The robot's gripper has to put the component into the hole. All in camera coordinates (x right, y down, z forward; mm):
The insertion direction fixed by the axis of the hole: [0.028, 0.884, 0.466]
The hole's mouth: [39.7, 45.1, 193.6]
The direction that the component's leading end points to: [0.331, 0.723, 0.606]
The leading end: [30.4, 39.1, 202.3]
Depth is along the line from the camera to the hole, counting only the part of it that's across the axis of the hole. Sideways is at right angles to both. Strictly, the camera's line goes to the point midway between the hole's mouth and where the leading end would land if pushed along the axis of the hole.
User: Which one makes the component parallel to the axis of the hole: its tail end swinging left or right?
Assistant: Right
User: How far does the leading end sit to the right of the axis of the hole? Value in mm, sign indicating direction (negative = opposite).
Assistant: -11.1
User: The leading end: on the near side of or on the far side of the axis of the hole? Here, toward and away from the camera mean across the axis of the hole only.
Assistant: Far side
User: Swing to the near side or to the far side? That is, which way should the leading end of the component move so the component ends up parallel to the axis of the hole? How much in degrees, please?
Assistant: Near side, 15°
